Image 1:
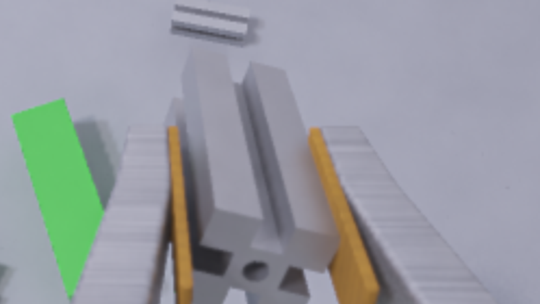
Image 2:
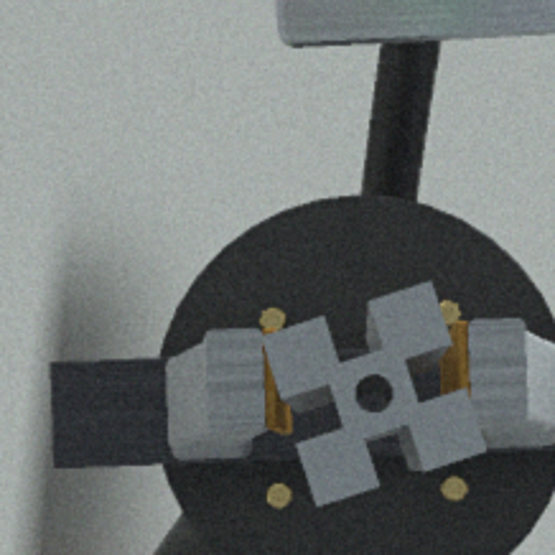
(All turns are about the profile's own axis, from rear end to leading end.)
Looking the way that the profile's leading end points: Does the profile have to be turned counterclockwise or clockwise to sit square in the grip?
counterclockwise
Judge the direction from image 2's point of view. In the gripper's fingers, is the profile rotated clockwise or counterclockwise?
counterclockwise
